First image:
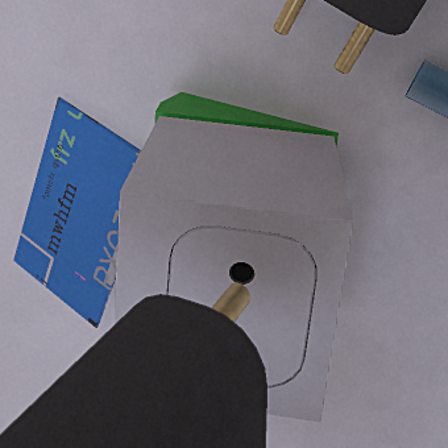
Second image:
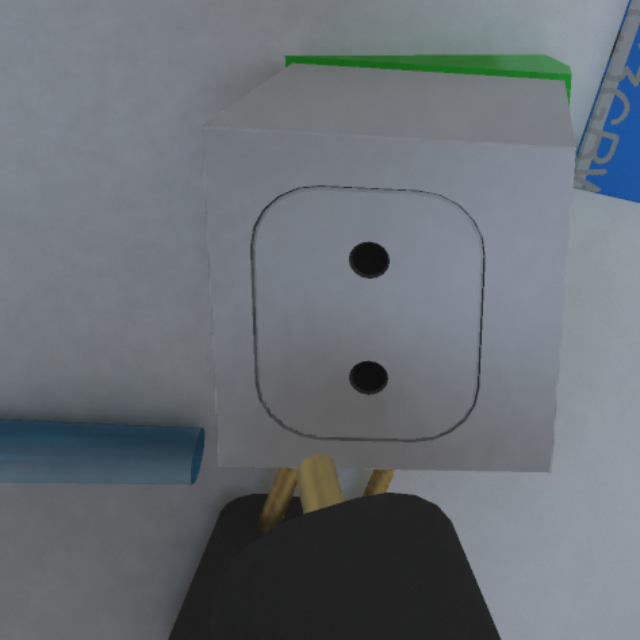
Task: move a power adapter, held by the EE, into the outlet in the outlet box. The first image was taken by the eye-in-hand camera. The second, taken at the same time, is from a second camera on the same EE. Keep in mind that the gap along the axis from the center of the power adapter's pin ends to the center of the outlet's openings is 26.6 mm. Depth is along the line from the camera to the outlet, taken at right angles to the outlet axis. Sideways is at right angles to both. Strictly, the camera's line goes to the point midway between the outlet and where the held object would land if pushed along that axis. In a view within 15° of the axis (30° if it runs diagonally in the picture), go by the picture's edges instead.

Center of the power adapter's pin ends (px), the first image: (239, 341)
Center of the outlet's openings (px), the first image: (237, 309)
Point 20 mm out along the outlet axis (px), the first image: (231, 378)
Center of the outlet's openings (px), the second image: (368, 320)
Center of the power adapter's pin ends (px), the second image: (323, 531)
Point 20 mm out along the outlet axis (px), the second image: (339, 396)
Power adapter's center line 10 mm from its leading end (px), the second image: (338, 593)
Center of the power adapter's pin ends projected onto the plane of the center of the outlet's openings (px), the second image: (364, 407)
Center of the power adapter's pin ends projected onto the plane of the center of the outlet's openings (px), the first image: (246, 254)
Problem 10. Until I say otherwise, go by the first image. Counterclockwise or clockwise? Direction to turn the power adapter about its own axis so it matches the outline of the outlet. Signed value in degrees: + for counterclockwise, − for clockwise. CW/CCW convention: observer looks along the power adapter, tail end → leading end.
-5.4
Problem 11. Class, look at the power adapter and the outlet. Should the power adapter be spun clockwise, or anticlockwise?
clockwise
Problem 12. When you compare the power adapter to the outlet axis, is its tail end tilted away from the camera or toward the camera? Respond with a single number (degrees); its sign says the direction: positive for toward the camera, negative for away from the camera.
+2.2
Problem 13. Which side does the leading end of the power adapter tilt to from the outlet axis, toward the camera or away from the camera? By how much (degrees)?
2.2° away
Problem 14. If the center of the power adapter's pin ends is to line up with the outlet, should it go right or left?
Left
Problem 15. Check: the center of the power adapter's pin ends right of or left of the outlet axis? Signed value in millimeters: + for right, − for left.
+0.9
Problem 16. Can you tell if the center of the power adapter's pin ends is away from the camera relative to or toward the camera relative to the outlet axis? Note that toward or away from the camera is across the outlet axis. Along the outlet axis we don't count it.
Toward
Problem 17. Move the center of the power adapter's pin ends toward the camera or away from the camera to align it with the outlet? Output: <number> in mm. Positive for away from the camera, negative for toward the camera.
+14.5
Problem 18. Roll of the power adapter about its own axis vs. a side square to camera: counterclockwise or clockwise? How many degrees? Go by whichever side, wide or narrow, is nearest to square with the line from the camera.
28.0° counterclockwise
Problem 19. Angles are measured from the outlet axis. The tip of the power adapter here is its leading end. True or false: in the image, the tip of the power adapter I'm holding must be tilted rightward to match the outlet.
False
